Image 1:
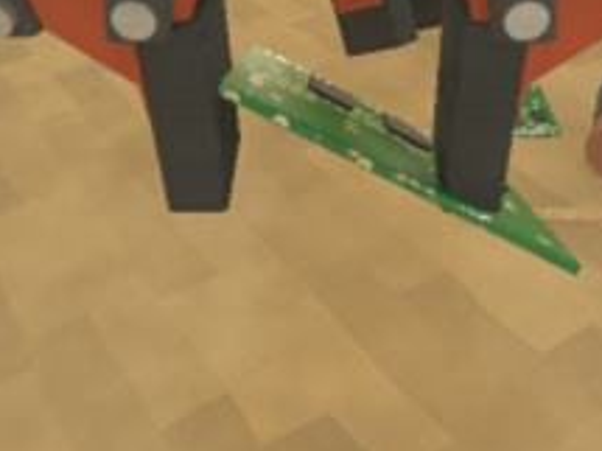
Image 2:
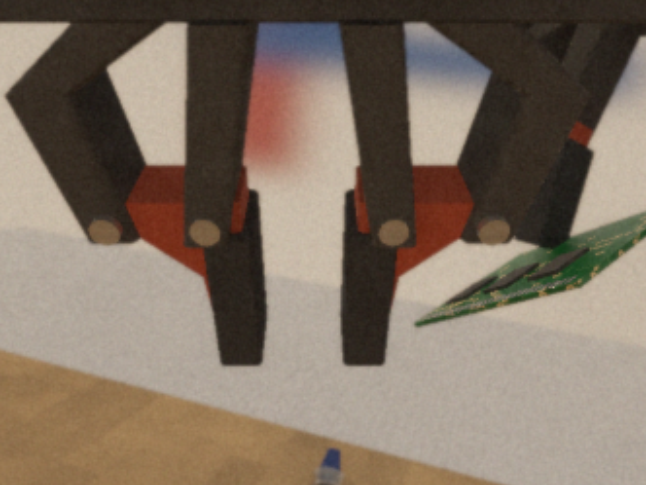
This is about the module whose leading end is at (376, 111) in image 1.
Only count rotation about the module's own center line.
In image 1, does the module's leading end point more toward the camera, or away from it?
Away
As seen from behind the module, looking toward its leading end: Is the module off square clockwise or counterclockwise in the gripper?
Clockwise
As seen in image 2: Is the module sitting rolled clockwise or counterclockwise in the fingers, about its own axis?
Counterclockwise
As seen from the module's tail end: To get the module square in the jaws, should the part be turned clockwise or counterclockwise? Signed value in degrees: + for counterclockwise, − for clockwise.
+28
